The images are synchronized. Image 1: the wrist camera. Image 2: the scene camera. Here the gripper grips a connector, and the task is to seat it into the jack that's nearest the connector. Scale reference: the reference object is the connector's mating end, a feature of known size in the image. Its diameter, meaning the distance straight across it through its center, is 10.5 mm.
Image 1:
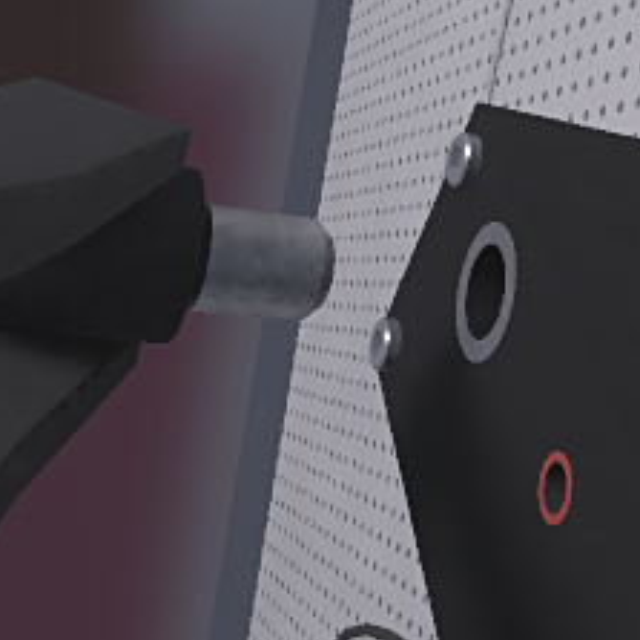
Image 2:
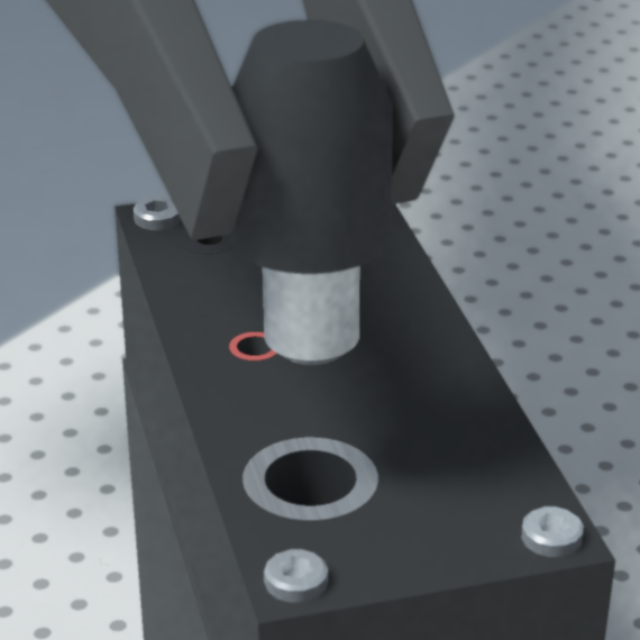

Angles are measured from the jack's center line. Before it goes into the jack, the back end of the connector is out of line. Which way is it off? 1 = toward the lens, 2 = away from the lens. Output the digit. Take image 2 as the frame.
2

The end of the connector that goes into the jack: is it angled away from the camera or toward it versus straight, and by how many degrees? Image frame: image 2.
Toward the camera, 2°

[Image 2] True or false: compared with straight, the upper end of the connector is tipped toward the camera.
False
